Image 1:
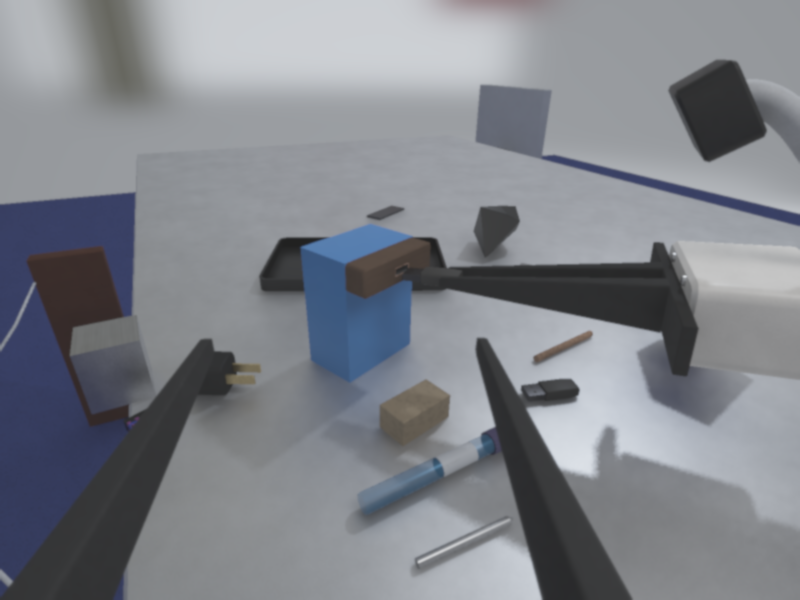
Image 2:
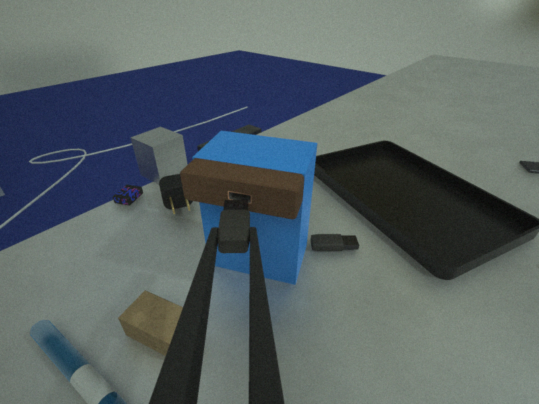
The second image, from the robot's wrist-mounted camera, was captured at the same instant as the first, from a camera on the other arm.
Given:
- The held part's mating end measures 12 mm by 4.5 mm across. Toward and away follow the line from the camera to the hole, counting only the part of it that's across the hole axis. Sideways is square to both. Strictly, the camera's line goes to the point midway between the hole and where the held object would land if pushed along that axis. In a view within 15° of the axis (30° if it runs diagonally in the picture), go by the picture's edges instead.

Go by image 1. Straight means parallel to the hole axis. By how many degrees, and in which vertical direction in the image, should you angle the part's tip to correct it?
14° up
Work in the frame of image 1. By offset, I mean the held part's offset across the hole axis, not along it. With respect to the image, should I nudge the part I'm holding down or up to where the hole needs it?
up
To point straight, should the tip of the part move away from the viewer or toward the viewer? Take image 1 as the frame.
away
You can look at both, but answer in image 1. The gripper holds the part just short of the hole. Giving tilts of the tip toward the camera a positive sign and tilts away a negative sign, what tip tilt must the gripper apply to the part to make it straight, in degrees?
-15°
